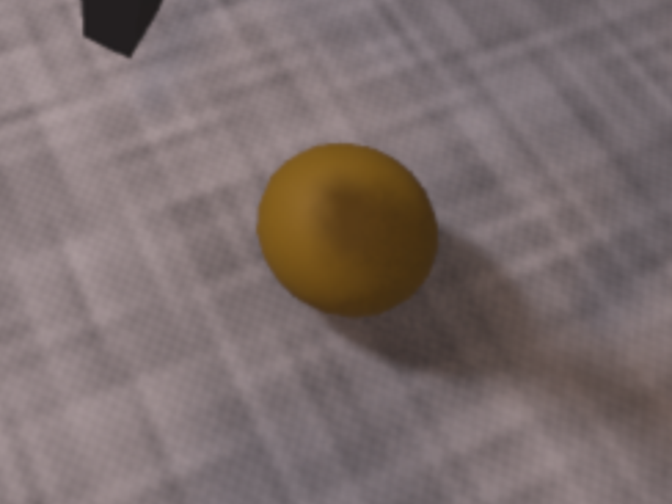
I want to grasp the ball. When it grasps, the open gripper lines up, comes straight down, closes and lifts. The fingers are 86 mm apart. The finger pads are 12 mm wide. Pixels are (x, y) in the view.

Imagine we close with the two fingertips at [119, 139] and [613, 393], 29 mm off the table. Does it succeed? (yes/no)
no
